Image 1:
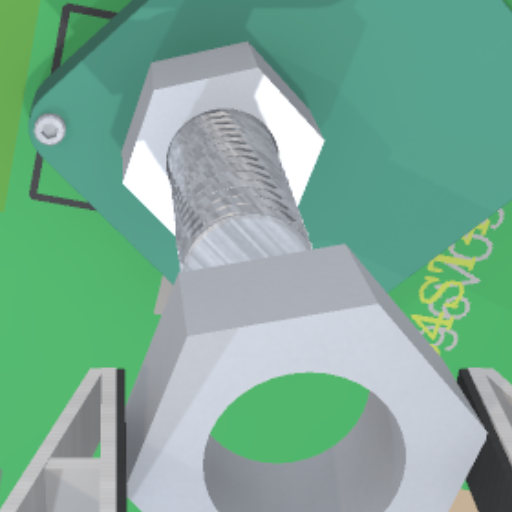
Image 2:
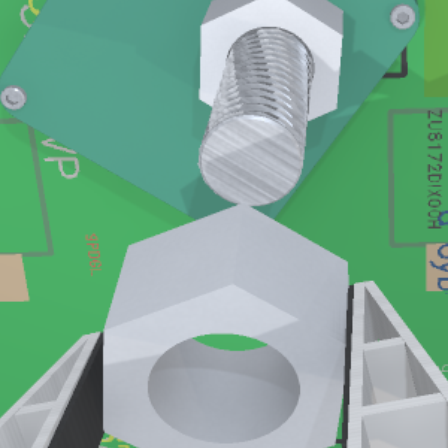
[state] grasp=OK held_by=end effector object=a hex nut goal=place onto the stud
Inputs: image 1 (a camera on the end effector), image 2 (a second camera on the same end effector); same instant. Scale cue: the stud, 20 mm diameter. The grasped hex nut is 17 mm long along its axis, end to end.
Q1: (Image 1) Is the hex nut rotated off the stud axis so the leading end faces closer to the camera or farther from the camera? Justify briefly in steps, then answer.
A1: Leading end at (281, 385)
10 mm back along its center line: (294, 429)
If it were straight, that would be at (293, 436)
The difference has a component of 7.4 px closer to the camera
At about 7.75 px/mm, that's 7.4 / 7.75 = 1.0 mm
Its tail end leans asin(1.0 / 10) = 6° that way, so its leading end points farther from the camera
Final answer: farther
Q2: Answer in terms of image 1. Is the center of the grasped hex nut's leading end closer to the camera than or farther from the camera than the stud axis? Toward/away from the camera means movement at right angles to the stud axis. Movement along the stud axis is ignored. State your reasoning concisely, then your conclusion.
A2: Image 1: leading end at (281, 385), stud at (249, 275)
Image 2: leading end at (235, 300), stud at (250, 163)
Let g be the gap along the axis, d the offset away from image 1's camera, and s the offset to the right in image 1
s ≈ 0.8 mm
In image 1 it looks 13.1 mm out along the axis: 0.47 g + 0.88 d = 13.1
In image 2 it looks 20.5 mm out along the axis: 0.5 g - 0.67 d + 0.55 s = 20.5
Solving: g = 35.0 mm, d = -3.8 mm
Final answer: closer
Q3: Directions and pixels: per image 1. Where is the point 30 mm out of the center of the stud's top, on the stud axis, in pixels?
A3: (275, 390)
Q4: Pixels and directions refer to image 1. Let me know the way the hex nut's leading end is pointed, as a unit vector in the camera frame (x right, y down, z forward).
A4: [0.00, -0.33, 0.94]
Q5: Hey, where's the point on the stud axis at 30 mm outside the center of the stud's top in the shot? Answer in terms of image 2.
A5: (230, 258)
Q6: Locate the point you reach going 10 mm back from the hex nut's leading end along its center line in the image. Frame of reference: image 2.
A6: (229, 350)
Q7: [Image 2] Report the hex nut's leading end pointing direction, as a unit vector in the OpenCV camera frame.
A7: [-0.03, -0.44, 0.90]
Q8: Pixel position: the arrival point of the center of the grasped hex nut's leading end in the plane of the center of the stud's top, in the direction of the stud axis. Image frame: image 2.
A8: (257, 181)
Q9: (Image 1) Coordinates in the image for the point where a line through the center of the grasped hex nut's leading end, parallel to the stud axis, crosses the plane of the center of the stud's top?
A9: (248, 250)
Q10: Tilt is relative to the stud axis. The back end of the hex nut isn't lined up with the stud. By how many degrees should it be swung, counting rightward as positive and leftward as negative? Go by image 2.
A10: -2°
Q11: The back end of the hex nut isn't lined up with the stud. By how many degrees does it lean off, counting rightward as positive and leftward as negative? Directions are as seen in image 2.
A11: +2°
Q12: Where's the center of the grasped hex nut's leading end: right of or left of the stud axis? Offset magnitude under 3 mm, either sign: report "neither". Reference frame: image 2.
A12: neither
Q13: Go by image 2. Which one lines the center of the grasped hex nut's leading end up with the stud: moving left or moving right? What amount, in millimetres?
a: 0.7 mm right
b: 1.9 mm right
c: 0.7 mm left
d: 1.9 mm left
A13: d
